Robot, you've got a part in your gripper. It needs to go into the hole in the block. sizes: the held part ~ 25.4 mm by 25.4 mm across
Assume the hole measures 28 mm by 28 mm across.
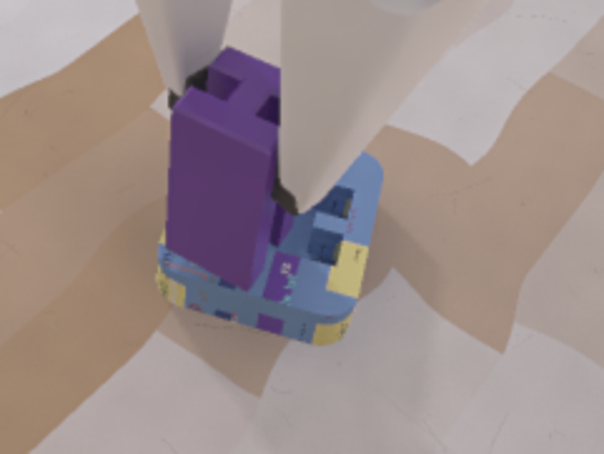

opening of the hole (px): (296, 214)
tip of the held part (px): (229, 239)
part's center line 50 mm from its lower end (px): (245, 113)
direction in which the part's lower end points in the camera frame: [-0.01, 0.67, 0.74]
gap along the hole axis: 2.7 mm
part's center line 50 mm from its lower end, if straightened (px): (245, 113)
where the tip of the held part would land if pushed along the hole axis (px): (228, 244)

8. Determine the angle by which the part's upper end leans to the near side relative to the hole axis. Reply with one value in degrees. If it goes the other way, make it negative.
0.0

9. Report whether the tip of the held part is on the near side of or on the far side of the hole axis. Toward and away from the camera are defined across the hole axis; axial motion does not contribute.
near side

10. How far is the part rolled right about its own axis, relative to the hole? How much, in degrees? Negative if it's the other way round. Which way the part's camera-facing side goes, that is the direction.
-14.5

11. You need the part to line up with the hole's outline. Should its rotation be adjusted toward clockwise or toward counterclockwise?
It should be adjusted toward counterclockwise.

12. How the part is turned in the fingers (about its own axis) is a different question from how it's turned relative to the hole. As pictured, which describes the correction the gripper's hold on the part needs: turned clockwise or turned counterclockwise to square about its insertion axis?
It needs to be turned clockwise.

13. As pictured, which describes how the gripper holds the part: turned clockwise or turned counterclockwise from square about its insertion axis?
It's held turned counterclockwise from square.

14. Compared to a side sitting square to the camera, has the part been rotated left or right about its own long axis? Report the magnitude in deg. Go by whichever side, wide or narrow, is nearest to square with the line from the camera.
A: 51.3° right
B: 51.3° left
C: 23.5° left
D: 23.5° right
C

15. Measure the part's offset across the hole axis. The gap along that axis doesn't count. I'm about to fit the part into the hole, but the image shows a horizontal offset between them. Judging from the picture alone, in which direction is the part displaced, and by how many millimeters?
Left, 17.0 mm.

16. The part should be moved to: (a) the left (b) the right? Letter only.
b
